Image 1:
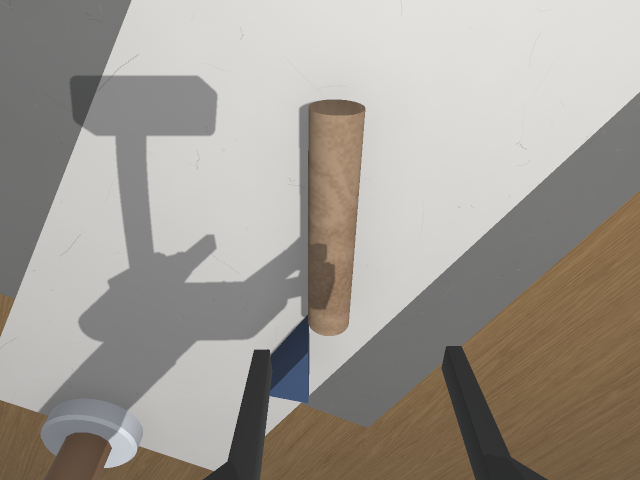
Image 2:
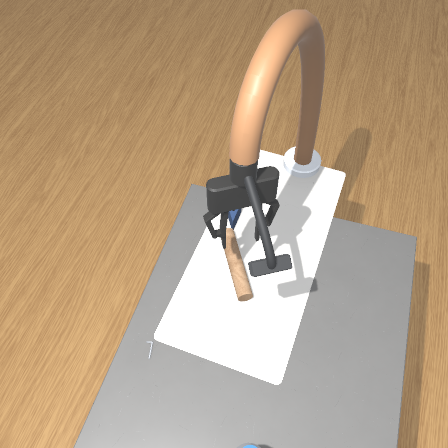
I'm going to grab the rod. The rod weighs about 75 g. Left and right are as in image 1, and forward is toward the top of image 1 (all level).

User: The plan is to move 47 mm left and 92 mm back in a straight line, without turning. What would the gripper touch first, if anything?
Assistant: Nothing
